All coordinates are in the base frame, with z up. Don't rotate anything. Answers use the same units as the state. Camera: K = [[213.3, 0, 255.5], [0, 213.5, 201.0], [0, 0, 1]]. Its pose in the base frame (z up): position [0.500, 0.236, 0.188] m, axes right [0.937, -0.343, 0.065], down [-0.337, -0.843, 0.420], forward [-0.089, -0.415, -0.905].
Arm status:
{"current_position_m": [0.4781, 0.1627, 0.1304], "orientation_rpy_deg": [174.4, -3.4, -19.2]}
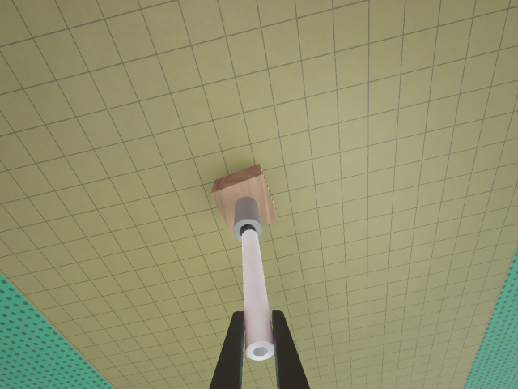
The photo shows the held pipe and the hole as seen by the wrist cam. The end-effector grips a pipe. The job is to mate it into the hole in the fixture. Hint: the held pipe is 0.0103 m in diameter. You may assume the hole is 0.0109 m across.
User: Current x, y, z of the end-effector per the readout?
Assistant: [0.4781, 0.1627, 0.1304]
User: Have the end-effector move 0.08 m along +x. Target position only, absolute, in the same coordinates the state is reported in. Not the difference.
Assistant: [0.5581, 0.1627, 0.1304]
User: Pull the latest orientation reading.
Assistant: [174.4, -3.4, -19.2]
